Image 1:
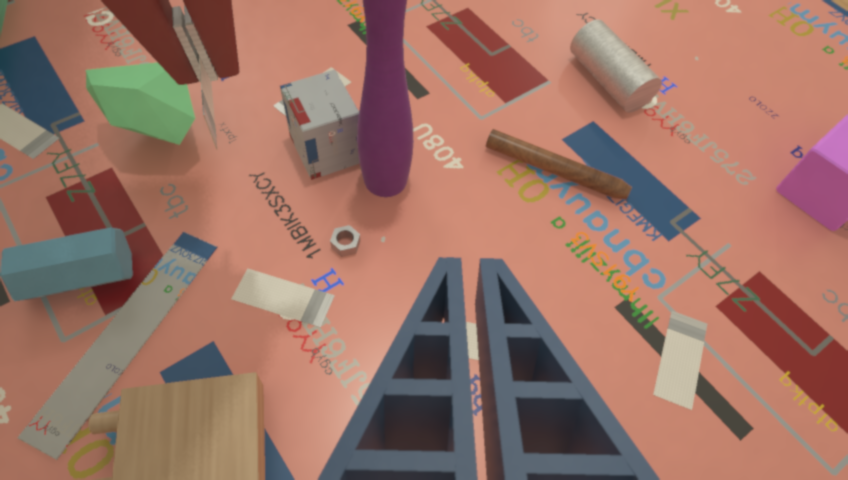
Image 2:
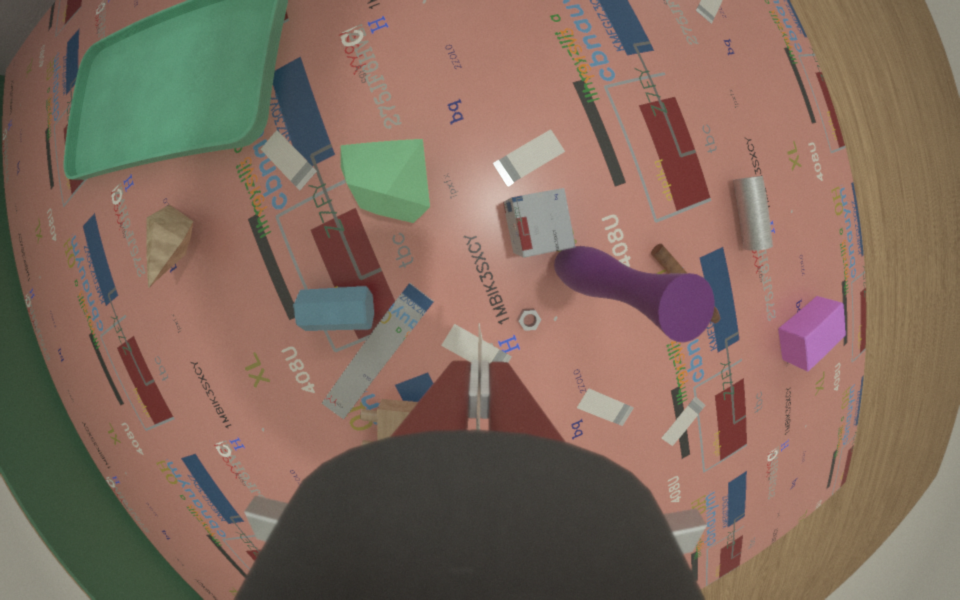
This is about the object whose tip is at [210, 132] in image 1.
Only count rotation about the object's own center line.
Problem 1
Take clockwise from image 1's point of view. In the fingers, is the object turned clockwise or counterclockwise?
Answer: clockwise

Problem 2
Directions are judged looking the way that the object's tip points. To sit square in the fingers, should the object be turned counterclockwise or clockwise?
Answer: clockwise

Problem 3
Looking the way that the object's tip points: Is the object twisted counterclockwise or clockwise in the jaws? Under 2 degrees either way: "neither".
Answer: counterclockwise
